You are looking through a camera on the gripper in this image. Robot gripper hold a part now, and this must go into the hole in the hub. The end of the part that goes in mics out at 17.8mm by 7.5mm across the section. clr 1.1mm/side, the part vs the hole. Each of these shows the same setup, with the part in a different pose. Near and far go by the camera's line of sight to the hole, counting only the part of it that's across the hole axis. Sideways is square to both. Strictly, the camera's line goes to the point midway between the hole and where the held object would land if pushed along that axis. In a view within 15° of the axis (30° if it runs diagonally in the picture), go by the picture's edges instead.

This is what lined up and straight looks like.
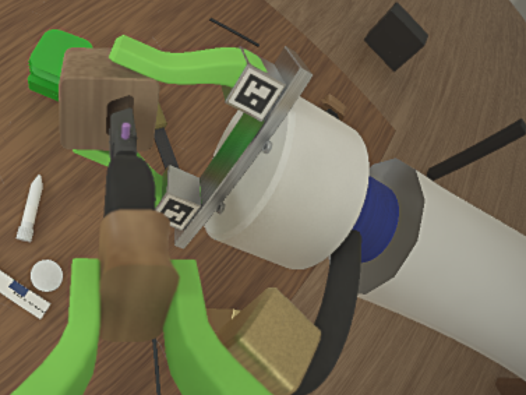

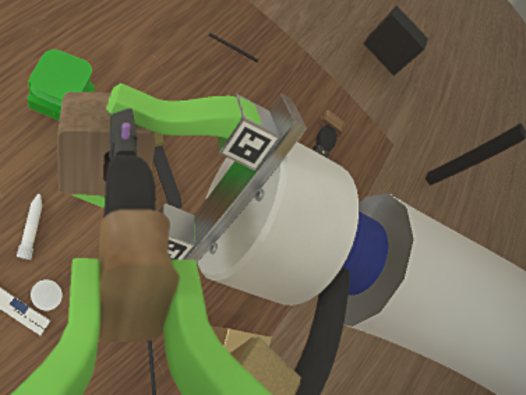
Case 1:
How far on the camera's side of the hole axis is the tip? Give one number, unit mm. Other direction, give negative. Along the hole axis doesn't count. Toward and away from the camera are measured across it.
17.4
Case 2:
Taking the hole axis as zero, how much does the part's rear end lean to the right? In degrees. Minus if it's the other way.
0
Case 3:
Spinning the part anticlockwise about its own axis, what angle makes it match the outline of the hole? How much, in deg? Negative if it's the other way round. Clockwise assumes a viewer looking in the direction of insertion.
0
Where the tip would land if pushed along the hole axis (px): x=120, y=128

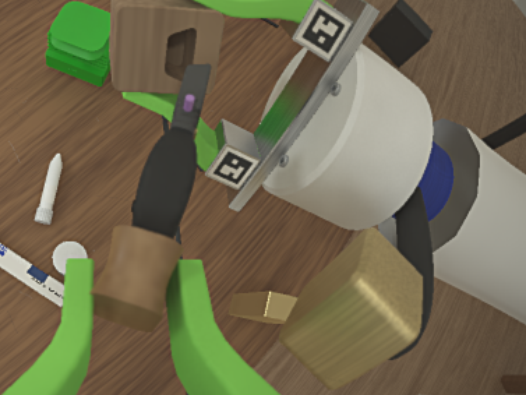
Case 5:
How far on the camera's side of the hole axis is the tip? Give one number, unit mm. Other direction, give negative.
-5.0
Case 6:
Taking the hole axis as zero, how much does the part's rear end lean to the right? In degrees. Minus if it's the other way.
-29
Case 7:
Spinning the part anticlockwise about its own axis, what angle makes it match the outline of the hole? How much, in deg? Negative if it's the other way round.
0
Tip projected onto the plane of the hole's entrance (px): x=188, y=66
